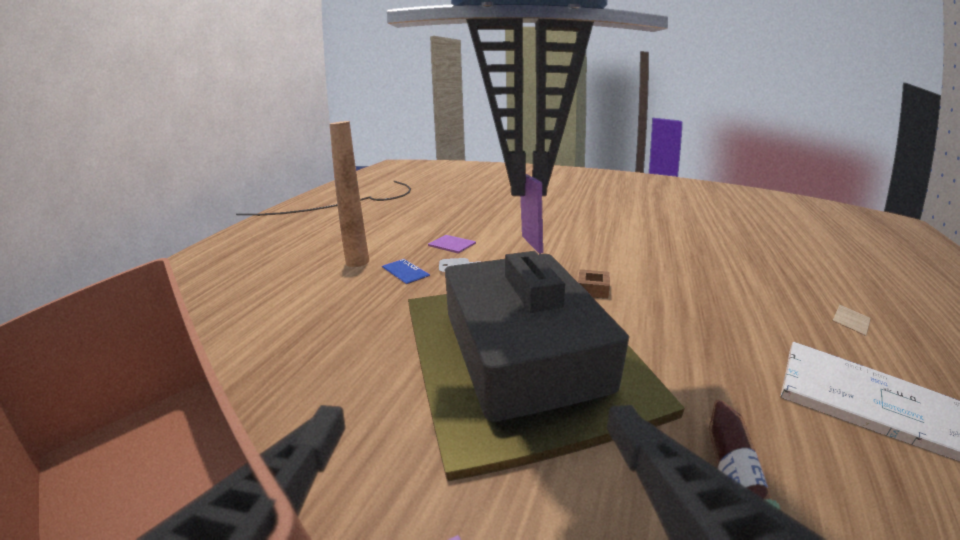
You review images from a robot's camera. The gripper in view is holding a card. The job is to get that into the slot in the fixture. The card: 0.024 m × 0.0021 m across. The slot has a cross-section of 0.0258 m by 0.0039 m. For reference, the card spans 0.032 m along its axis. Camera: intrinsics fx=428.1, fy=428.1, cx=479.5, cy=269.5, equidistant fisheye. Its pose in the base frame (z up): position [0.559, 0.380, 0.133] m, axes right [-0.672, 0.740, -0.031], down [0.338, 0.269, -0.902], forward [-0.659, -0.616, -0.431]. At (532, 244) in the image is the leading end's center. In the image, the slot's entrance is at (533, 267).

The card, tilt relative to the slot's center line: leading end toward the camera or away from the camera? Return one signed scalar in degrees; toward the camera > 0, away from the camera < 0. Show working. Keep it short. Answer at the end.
If it were straight, the card would be seen about 68° from end-on
It's seen about 69° from end-on
Its back end leans 69 - 68 = 1° away from the camera, so its leading end points toward the camera
Answer: 1
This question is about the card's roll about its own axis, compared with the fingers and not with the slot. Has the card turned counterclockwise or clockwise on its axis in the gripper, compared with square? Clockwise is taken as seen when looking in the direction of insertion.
counterclockwise
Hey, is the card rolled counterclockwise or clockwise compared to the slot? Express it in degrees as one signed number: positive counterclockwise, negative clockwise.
-1
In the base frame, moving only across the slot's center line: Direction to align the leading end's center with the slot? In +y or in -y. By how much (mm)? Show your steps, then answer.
Move right ≈ 0.7 mm, along [-0.58, 0.82, 0.00]
Move away from the camera ≈ -1.7 mm, along [-0.82, -0.58, 0.00]
y: 0.7 × 0.82 + -1.7 × -0.58 = 1.6 mm
Answer: +y, 1.6 mm
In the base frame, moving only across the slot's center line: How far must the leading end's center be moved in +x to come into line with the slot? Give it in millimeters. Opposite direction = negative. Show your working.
Move right ≈ 0.7 mm, along [-0.58, 0.82, 0.00]
Move away from the camera ≈ -1.7 mm, along [-0.82, -0.58, 0.00]
x: 0.7 × -0.58 + -1.7 × -0.82 = 1.0 mm
Answer: 1.0
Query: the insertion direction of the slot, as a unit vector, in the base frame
[0.00, 0.00, -1.00]
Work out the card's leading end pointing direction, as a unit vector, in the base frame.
[-0.01, 0.04, -1.00]
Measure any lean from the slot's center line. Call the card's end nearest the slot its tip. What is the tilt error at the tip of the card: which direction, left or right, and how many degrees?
Right, 3°
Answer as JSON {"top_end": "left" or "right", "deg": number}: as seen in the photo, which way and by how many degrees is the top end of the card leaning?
{"top_end": "left", "deg": 3}
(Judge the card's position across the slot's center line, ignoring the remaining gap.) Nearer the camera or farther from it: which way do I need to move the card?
Nearer the camera.
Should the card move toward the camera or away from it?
toward
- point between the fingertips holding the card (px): (528, 194)
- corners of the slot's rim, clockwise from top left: (520, 257), (527, 256), (547, 278), (539, 279)
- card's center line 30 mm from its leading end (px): (529, 181)
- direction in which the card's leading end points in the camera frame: [0.07, 0.91, 0.41]
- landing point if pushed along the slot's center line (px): (531, 265)
